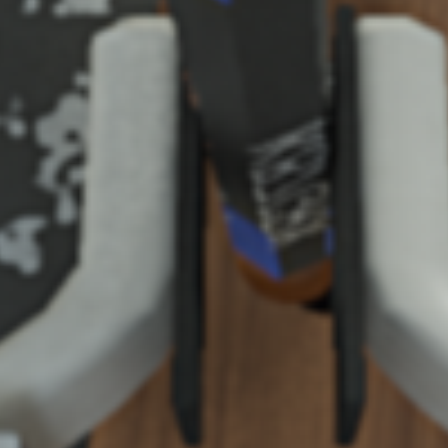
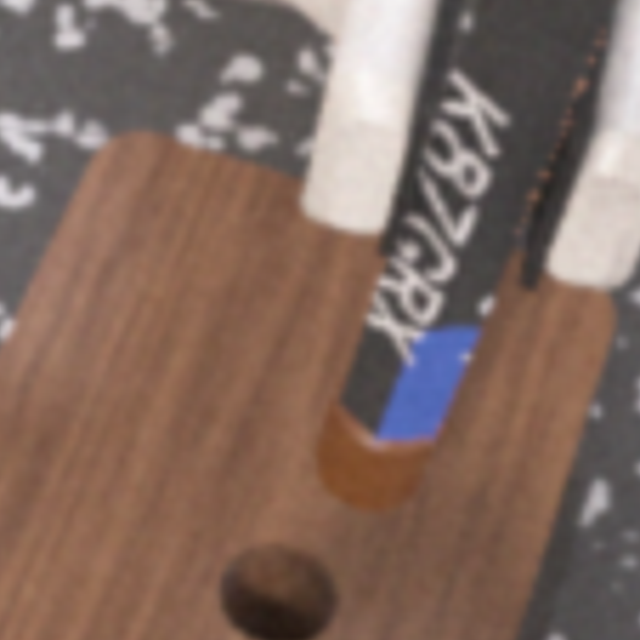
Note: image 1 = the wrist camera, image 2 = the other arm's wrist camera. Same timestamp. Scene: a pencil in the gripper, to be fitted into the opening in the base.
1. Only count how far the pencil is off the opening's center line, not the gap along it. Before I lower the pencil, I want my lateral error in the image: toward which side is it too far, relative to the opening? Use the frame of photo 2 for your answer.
The right.

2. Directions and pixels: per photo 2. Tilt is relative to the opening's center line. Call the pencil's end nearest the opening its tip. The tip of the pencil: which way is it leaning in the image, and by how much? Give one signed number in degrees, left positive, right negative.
3°

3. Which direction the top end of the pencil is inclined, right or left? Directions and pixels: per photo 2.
It is inclined to the right.

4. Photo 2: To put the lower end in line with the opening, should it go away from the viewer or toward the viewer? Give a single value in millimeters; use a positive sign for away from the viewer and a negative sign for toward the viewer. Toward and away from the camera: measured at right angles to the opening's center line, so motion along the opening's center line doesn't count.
-4.1

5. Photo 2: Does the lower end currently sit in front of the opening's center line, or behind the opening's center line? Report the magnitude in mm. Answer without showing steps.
4.1 mm behind

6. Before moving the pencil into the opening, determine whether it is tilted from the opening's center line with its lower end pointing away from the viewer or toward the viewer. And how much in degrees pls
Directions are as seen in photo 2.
2° toward

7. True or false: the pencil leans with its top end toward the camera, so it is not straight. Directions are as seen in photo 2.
False
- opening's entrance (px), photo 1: (332, 262)
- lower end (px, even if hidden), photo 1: (289, 254)
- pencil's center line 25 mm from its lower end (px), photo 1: (277, 178)
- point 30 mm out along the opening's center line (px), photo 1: (344, 172)
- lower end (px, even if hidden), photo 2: (365, 471)
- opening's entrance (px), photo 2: (278, 595)
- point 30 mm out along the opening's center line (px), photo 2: (326, 409)
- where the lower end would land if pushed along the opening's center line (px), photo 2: (335, 573)
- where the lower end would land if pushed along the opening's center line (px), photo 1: (287, 299)
